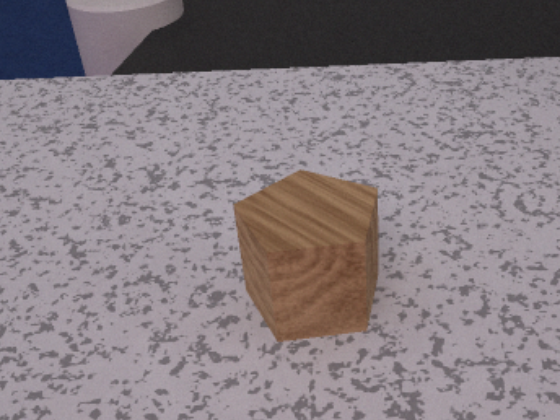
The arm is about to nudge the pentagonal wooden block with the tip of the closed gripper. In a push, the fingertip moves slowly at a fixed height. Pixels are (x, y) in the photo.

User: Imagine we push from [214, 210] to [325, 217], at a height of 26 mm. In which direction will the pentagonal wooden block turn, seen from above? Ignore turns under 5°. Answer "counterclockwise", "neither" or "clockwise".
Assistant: clockwise
